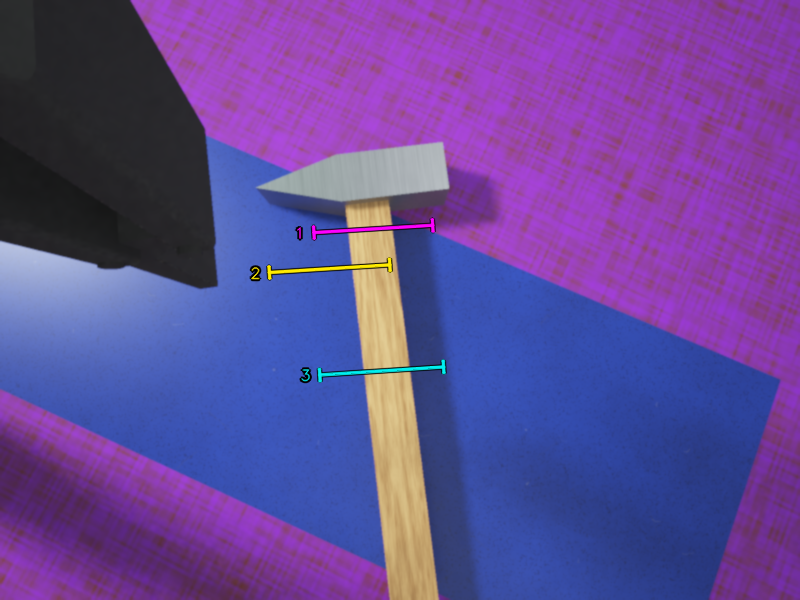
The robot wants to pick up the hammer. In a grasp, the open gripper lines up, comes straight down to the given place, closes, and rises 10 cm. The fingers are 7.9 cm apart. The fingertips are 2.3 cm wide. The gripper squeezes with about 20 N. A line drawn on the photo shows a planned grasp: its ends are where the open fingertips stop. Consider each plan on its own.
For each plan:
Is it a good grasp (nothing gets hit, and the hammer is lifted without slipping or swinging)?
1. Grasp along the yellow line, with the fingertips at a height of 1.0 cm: No.
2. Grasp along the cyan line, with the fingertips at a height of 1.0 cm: No.
